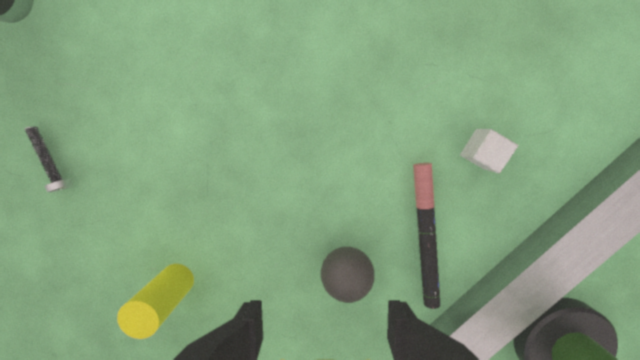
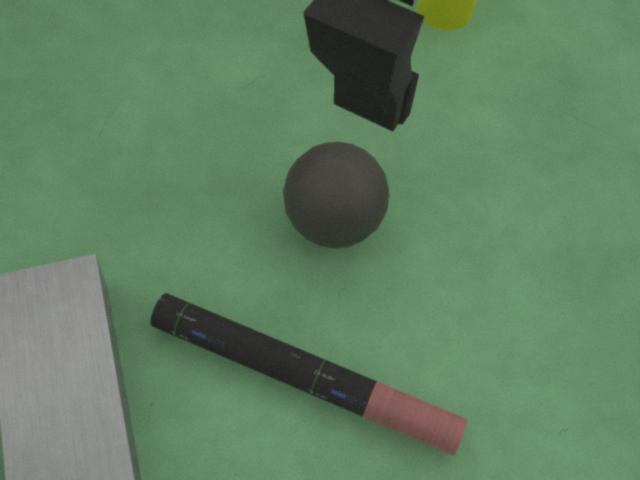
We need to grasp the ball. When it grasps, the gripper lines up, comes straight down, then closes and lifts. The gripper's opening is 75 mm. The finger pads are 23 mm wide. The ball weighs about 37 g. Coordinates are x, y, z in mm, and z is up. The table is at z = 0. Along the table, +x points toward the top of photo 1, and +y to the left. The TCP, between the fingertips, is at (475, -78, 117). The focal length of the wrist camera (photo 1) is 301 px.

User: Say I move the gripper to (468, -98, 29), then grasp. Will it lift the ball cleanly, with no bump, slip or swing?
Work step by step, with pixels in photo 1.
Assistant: Open fingertips: (304, 264) and (388, 264)
Their height above the table: 29 mm
Way in: clear.
The fingers overlap it by 20 mm from their tips.
Width at the pads: 47 mm
Once gripped, the pads press on it about 10° from head-on.
Weight: about 37 g
Center of mass: (347, 273), 11 mm horizontally from the middle of where it's gripped
The pads can hold that.
Answer: Yes
